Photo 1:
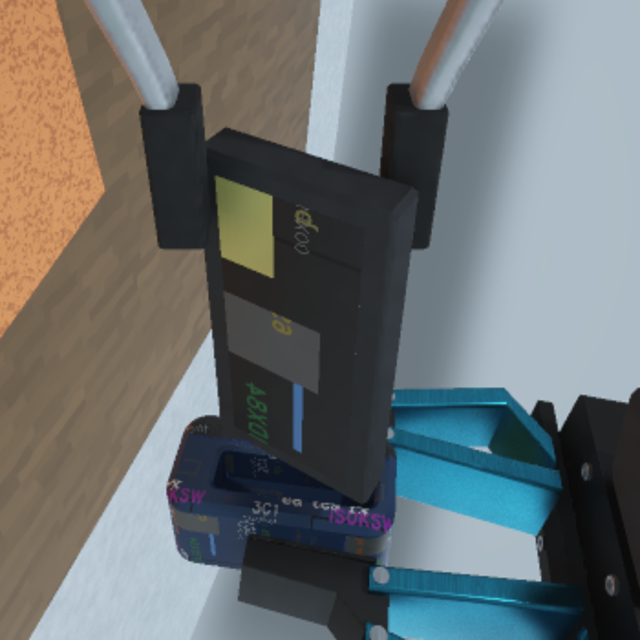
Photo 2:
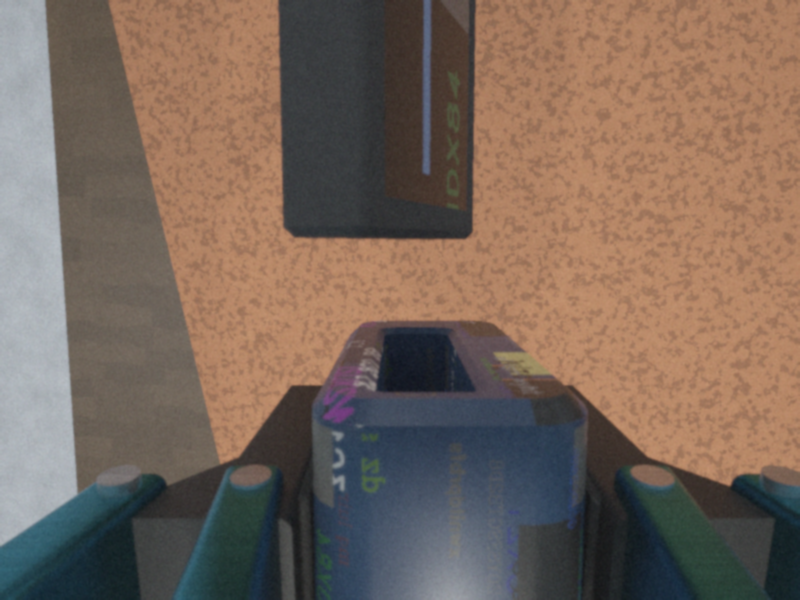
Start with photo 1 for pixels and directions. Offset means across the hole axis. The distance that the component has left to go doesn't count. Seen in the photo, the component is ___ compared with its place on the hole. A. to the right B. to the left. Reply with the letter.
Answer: A
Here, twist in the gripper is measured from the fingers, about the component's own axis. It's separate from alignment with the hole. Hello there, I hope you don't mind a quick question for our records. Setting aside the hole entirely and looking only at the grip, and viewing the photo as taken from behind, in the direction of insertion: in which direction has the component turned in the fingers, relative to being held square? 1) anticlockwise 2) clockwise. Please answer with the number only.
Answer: 2
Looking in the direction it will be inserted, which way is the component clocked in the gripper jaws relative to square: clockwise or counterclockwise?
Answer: Clockwise
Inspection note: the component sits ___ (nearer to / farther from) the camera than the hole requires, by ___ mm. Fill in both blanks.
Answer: Nearer to, 3.7 mm
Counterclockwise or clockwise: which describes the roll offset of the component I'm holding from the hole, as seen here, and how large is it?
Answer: Clockwise, 23°.
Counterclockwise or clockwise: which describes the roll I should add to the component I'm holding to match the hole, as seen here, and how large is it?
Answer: Counterclockwise, 23°.
